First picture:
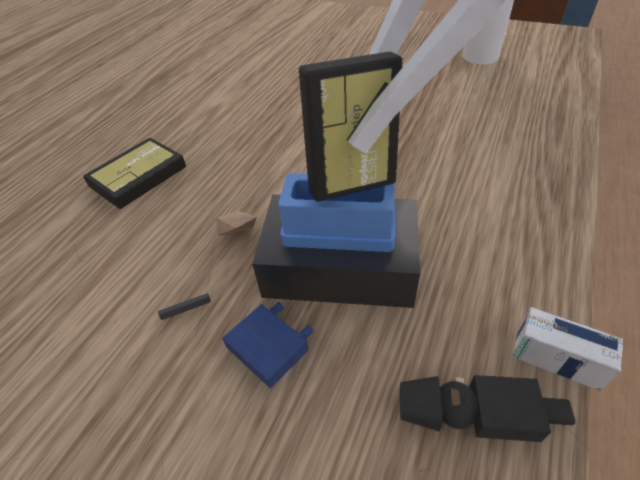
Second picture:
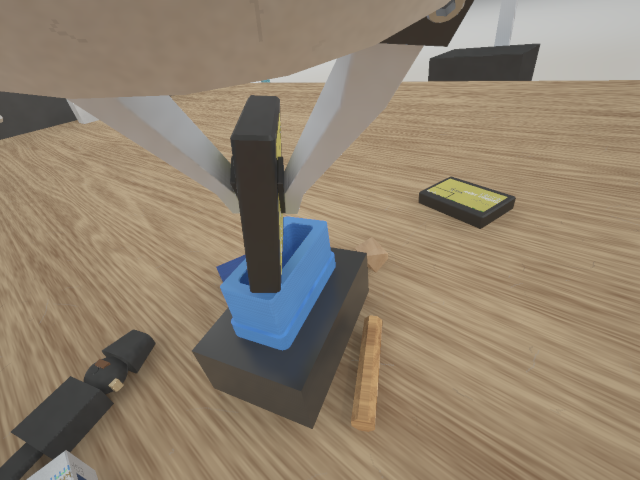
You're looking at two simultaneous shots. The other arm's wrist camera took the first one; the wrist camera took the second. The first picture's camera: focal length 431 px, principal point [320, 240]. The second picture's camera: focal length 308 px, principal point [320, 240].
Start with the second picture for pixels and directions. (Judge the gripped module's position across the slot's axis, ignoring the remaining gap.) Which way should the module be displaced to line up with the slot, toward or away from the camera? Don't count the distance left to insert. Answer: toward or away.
away
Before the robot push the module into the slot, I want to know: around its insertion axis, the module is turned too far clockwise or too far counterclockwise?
Too far counterclockwise
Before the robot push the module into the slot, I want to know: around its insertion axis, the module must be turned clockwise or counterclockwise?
Clockwise
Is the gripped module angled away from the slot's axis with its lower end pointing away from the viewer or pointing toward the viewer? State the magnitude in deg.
6° away
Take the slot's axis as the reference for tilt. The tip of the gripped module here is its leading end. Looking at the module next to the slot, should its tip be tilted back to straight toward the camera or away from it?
Its tip should be tilted back toward the camera.
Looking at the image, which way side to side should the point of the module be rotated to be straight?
Right
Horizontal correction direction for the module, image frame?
right
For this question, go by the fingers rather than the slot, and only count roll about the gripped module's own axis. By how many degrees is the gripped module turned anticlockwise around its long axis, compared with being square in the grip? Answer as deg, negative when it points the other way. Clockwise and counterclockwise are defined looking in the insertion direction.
0
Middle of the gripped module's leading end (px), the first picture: [352, 188]
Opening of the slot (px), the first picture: [337, 190]
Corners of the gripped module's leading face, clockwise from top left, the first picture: [310, 192], [385, 175], [394, 183], [317, 202]
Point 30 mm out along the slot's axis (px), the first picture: [336, 151]
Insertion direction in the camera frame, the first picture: [0.06, 0.68, 0.74]
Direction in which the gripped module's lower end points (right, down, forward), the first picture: [0.06, 0.80, 0.60]
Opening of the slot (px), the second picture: [279, 250]
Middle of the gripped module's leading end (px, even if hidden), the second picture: [268, 257]
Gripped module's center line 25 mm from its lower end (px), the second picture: [266, 219]
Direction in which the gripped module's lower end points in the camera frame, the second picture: [-0.05, 0.79, 0.62]
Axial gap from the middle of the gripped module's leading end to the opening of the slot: 3 mm
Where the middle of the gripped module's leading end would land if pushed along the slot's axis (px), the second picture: [270, 261]
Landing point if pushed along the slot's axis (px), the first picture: [352, 191]
